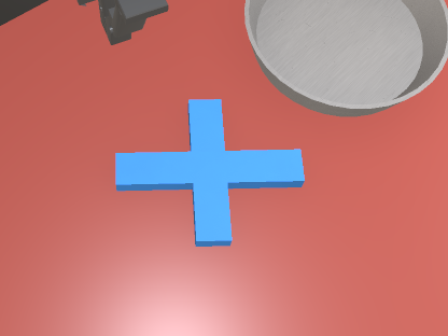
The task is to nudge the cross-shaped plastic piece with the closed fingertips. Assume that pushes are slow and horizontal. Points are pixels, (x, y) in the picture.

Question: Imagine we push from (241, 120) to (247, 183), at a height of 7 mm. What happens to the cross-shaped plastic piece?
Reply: It slides, and turns clockwise by about 25° (seen from above).
